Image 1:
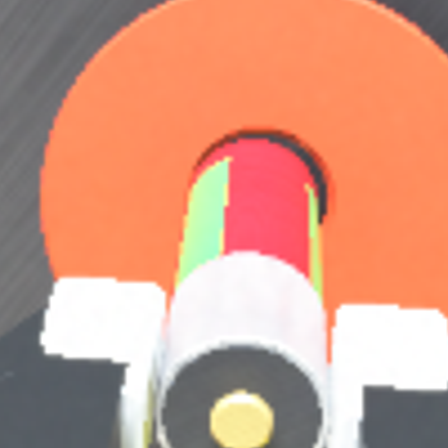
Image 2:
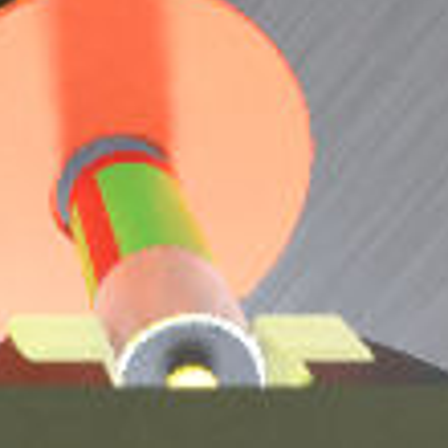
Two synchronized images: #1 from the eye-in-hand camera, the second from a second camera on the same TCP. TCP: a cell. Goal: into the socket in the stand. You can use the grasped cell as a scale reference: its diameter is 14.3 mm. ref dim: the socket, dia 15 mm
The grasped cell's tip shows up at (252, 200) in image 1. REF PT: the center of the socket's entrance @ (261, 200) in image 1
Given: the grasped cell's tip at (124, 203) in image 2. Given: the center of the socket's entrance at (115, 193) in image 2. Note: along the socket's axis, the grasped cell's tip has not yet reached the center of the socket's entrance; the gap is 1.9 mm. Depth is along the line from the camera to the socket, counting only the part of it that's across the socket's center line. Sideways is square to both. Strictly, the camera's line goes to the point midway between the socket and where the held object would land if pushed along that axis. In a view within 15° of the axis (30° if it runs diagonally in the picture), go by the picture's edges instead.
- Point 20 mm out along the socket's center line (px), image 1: (242, 253)
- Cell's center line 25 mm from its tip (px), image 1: (248, 291)
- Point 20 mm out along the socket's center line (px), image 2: (149, 265)
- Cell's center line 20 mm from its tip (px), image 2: (145, 263)
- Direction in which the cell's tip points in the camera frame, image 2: [0.02, -0.37, 0.93]
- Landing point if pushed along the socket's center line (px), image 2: (120, 196)
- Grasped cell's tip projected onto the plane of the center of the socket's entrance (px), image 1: (254, 196)
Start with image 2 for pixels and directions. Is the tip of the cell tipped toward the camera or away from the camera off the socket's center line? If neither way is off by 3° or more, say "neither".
Away
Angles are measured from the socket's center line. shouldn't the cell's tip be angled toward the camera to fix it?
yes
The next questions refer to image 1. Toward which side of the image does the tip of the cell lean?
Left
